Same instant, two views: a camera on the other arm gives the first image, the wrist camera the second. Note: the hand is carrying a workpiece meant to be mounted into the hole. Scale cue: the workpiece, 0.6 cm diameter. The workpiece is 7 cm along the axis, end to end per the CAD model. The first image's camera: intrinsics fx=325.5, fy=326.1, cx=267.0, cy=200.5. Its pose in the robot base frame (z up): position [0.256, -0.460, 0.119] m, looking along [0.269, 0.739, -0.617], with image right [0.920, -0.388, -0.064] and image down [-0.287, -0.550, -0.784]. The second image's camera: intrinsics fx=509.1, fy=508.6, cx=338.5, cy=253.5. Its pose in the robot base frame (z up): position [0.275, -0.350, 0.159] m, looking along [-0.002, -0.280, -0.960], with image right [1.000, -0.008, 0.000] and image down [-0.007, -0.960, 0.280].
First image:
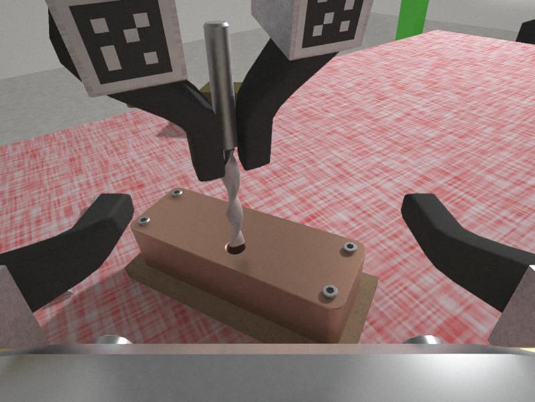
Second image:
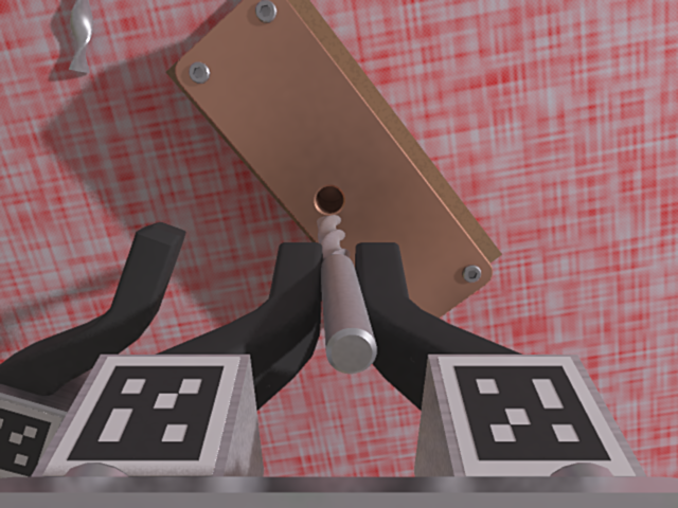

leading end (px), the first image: (236, 243)
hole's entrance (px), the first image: (235, 246)
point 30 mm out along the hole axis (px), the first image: (224, 181)
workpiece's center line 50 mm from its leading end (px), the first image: (224, 108)
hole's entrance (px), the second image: (329, 200)
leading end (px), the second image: (328, 221)
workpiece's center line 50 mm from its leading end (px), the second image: (341, 292)
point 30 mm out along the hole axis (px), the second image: (327, 227)
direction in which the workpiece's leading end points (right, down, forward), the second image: [-0.06, -0.28, 0.96]
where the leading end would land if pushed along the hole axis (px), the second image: (329, 216)
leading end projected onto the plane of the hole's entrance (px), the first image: (238, 254)
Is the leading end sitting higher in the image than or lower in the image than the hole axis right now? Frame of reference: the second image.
lower
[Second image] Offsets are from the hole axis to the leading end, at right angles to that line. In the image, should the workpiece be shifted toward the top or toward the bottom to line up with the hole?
Toward the top
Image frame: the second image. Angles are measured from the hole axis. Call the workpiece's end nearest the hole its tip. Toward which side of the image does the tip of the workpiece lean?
Left
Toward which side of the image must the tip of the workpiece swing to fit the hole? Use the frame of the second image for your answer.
Right
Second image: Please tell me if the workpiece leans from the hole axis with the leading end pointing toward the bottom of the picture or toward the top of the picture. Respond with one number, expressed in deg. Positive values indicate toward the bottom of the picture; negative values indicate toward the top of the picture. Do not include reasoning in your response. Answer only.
0
